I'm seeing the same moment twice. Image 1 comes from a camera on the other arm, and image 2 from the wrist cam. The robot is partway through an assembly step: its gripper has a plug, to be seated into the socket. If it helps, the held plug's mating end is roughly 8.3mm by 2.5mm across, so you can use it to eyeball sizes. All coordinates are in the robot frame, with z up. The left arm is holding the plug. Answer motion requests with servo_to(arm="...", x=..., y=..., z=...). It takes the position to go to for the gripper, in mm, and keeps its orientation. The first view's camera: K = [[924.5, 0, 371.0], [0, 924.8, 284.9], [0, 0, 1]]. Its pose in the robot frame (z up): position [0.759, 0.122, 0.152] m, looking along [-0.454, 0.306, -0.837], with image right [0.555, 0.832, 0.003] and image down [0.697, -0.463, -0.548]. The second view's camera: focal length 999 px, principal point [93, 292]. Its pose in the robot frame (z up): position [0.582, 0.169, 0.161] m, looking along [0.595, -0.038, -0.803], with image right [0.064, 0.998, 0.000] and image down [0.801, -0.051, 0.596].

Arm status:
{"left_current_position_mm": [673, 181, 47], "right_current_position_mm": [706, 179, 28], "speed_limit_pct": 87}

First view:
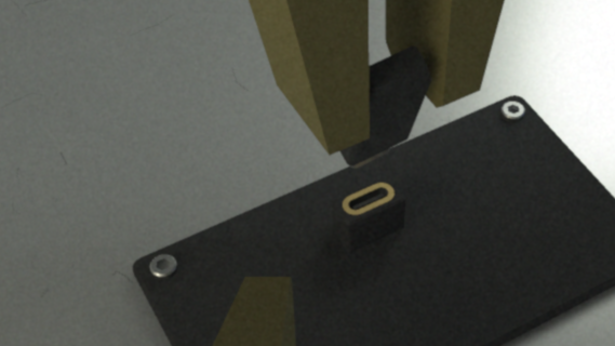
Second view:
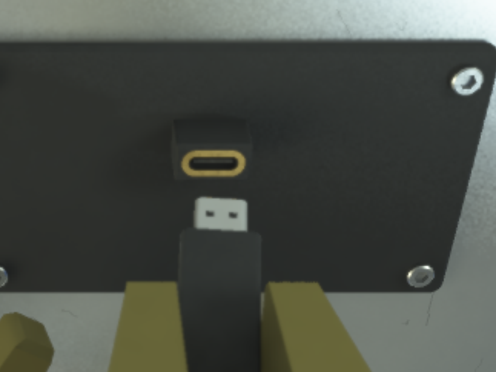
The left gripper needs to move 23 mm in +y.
servo_to(arm="left", x=673, y=204, z=47)
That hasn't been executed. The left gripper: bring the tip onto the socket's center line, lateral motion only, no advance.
servo_to(arm="left", x=673, y=181, z=47)
